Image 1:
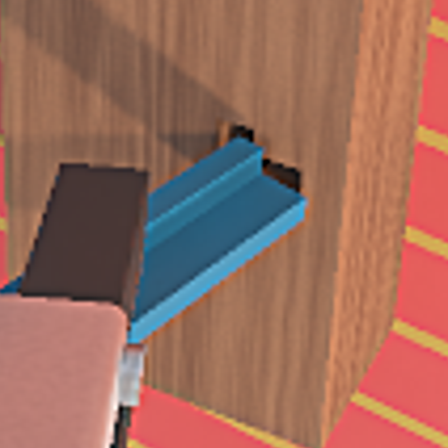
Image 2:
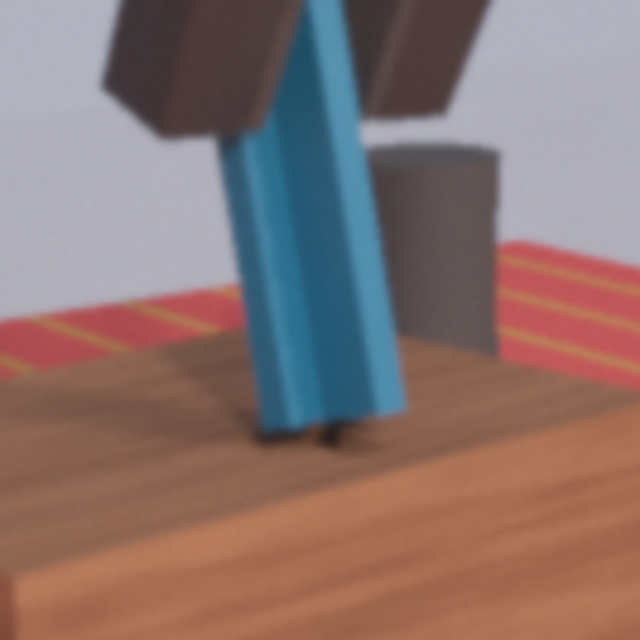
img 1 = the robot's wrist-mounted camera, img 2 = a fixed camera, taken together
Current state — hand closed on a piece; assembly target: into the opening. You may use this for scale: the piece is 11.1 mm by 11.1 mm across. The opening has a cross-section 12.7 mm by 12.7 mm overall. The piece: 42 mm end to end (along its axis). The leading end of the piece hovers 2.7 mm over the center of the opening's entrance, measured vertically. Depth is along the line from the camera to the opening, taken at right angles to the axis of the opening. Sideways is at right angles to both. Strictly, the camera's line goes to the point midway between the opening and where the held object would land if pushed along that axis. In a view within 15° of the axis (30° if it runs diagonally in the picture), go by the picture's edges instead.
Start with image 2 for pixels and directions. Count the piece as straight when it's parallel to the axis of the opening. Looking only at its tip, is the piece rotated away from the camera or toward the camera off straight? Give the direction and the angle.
Toward the camera, 10°
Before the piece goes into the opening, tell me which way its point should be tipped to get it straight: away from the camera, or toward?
Away
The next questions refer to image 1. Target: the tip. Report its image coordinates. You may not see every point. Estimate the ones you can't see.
(270, 189)
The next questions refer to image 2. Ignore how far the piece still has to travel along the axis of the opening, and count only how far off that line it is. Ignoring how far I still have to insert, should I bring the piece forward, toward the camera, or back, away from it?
I should bring it back.
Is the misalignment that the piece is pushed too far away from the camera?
No
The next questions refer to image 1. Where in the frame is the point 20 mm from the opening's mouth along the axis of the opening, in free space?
(182, 258)
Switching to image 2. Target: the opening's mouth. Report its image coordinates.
(325, 438)
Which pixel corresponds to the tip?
(350, 416)
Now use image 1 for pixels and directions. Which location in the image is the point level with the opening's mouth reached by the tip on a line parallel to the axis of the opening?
(279, 178)
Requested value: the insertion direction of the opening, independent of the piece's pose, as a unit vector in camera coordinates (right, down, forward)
[0.40, -0.36, 0.84]
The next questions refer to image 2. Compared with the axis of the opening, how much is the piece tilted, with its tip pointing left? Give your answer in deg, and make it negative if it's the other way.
-9
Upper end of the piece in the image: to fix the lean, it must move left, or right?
right
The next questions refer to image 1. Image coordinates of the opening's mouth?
(256, 172)
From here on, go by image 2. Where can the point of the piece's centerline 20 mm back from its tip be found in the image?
(313, 192)
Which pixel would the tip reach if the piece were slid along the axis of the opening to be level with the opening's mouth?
(350, 445)
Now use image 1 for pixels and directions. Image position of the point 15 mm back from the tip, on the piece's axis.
(192, 244)
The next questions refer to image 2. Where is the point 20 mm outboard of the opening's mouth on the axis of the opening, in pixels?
(322, 218)
